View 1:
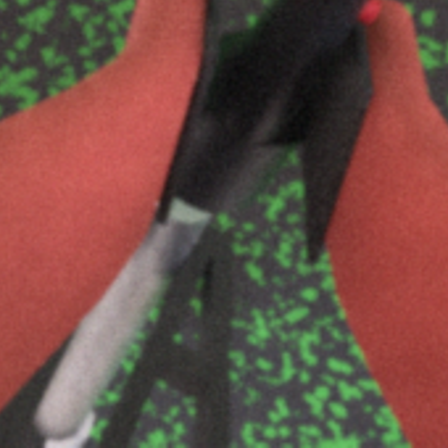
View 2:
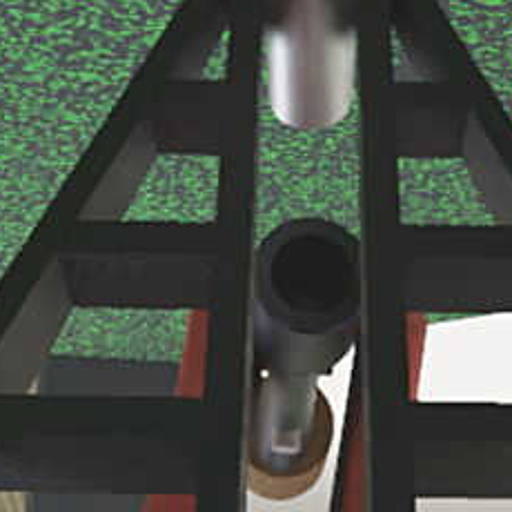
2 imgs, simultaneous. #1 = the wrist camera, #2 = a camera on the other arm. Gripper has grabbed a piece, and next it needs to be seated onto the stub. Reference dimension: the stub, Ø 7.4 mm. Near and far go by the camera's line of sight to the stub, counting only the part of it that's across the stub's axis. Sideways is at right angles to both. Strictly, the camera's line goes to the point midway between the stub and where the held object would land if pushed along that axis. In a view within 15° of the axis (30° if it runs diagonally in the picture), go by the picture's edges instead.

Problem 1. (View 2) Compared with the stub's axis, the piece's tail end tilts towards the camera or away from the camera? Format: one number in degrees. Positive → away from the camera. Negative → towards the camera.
3
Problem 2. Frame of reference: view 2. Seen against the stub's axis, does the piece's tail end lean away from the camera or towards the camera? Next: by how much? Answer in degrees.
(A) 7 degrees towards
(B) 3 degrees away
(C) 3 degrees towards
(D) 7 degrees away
B
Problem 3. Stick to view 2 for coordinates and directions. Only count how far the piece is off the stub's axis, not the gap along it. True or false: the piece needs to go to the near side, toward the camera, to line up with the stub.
False
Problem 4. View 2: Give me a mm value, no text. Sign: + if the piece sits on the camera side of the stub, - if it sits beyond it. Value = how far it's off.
8
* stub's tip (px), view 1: [185, 190]
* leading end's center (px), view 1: [207, 158]
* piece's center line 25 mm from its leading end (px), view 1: [314, 11]
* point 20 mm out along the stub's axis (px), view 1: [240, 94]
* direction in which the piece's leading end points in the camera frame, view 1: [-0.38, 0.64, 0.67]
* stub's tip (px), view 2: [310, 93]
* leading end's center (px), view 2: [311, 273]
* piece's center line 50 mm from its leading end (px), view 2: [284, 417]
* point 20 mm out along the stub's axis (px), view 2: [310, 200]
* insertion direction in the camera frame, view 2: [-0.01, -0.61, -0.79]
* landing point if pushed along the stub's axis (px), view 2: [312, 173]
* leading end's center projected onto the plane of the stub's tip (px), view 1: [155, 249]
